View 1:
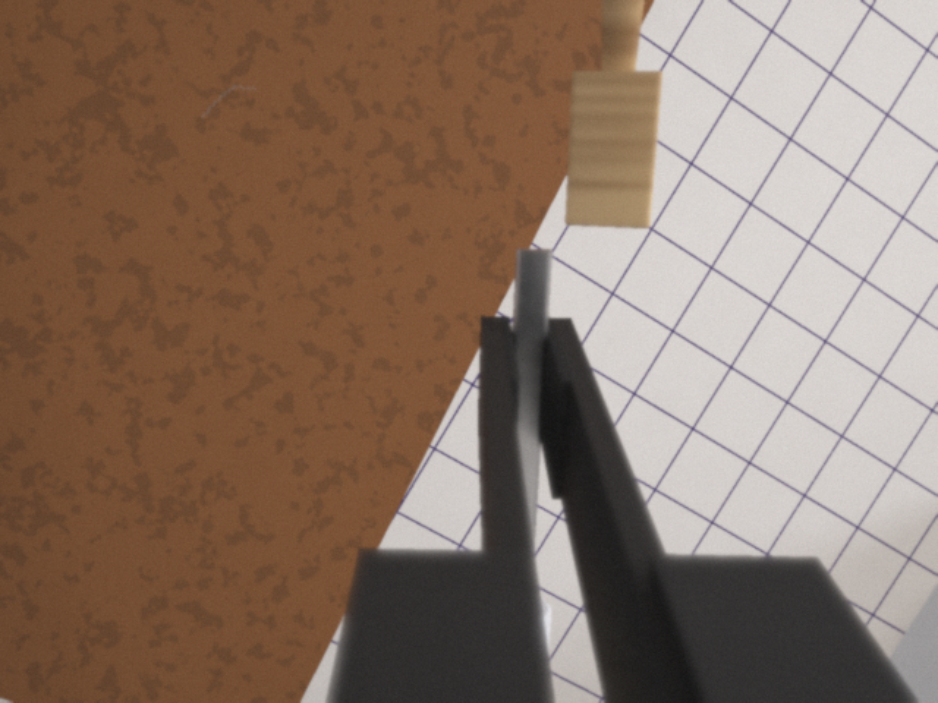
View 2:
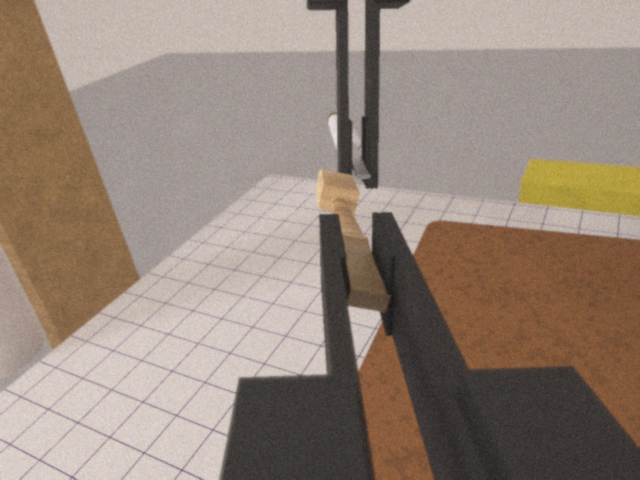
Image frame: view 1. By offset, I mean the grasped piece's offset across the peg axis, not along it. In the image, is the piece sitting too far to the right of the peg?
Yes

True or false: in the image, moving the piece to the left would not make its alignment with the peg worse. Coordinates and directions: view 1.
True

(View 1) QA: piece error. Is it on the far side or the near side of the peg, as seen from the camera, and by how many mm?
Far side, 2.6 mm

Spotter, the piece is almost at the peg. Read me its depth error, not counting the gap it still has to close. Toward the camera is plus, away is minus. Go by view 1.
-2.6 mm
